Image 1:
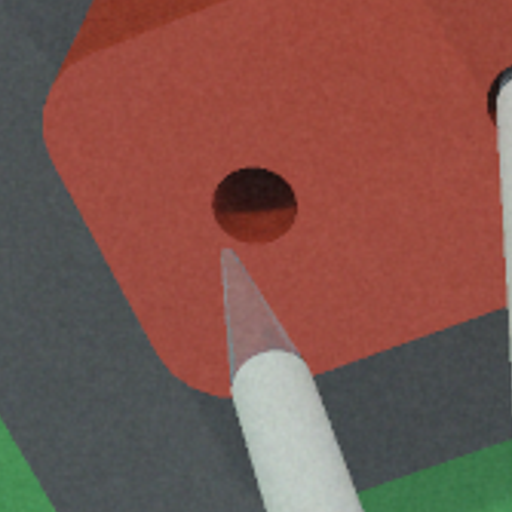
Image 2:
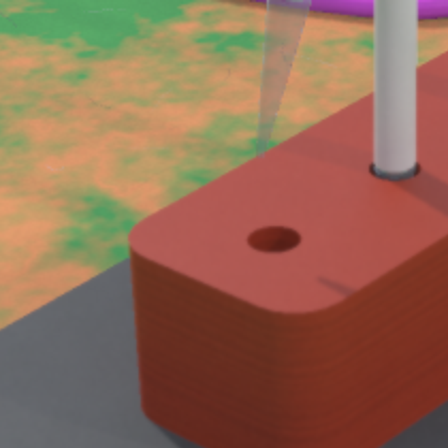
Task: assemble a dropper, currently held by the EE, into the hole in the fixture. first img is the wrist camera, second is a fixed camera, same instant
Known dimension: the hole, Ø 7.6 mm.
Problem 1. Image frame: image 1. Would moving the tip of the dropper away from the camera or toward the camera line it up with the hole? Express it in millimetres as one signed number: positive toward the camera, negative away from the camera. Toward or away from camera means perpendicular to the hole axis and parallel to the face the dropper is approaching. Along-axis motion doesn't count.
-1.1

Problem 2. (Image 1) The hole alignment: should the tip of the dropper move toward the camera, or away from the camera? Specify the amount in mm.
Away, 1.1 mm

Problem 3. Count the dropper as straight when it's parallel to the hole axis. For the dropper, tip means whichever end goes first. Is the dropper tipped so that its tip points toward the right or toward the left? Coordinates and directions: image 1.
Its tip points toward the left.

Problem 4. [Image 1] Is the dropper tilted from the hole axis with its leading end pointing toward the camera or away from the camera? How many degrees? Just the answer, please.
Away, 4°

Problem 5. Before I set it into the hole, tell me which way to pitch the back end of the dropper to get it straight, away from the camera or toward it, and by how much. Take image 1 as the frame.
Away from the camera by 4°
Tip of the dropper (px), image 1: (227, 254)
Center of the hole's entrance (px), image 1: (254, 206)
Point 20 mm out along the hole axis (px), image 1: (232, 312)
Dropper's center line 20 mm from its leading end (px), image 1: (266, 367)
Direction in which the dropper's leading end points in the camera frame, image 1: [-0.24, -0.41, 0.88]
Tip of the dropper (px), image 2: (259, 156)
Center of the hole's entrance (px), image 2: (274, 239)
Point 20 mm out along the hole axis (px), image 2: (269, 106)
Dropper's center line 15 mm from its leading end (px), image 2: (279, 48)
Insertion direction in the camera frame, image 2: [0.05, 0.78, 0.63]
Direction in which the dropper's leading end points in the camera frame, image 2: [-0.17, 0.83, 0.53]
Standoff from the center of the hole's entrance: 12.4 mm
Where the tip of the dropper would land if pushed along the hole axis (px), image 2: (262, 237)
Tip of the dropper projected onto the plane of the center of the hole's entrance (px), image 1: (241, 191)
